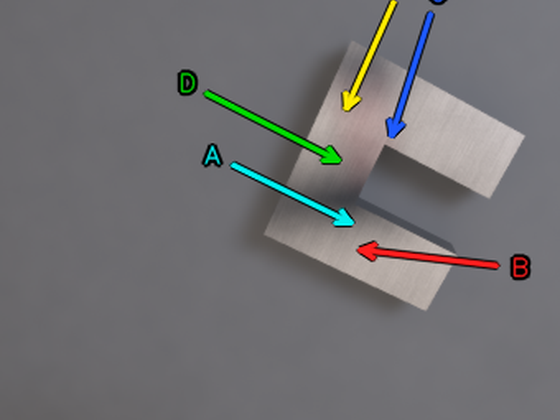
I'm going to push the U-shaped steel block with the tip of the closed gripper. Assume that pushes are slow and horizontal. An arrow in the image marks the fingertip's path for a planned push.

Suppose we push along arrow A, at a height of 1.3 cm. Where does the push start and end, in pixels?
From [233, 165] to [350, 222]

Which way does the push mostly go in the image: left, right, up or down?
right

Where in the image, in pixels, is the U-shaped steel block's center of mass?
[383, 178]

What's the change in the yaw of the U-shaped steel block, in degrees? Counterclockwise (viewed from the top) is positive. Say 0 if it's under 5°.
30
